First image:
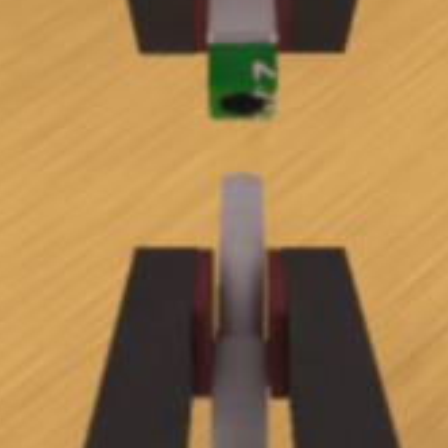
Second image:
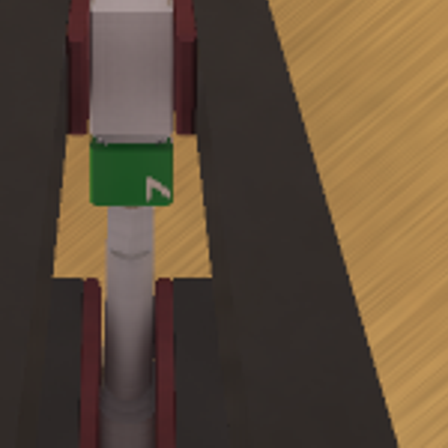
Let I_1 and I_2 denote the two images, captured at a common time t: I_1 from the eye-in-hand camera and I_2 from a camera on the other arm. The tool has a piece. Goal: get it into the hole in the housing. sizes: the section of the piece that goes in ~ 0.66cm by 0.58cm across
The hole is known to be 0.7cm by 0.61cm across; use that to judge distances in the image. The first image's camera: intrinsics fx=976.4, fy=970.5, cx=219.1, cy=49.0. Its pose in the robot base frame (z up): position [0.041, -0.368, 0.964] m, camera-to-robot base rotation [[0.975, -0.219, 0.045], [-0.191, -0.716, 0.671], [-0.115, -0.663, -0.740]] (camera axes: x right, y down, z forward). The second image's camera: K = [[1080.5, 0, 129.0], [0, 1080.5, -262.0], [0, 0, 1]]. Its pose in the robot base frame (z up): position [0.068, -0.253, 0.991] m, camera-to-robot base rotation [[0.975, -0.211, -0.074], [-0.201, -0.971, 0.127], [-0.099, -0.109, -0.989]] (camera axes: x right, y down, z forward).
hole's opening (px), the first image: (242, 104)
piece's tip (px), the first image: (242, 179)
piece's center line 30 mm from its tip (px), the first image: (239, 406)
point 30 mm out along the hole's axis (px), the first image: (244, 330)
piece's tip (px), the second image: (131, 197)
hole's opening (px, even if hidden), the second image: (131, 185)
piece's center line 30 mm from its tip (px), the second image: (127, 422)
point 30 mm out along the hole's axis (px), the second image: (131, 430)
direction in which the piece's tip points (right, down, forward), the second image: [0.02, -0.99, -0.10]
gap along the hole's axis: 6.7 mm
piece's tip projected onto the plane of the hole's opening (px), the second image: (131, 145)
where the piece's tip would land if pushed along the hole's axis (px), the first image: (242, 135)
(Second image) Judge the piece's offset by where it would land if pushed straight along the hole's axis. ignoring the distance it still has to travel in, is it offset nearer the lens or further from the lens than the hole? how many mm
further from the lens, 9.8 mm
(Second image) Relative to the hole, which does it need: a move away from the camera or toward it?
toward
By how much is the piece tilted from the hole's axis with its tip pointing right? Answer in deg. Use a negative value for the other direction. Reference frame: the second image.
1
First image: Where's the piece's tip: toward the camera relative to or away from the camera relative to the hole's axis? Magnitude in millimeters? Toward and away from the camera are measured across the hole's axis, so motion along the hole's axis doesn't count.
away, 9.8 mm
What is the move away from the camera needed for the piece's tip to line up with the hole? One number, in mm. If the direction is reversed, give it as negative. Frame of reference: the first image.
-9.8
